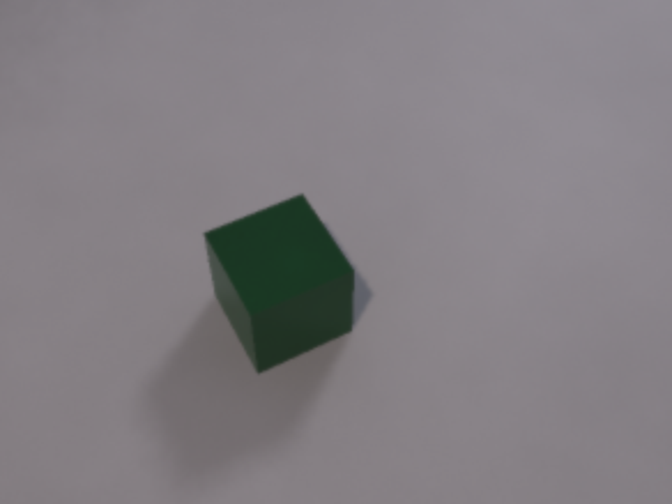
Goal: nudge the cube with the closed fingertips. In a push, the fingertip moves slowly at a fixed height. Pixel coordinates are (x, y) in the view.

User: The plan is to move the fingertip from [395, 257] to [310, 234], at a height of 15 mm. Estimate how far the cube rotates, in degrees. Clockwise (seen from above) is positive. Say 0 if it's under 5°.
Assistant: -23

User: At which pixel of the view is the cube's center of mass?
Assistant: [280, 283]

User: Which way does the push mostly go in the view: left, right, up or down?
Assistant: left
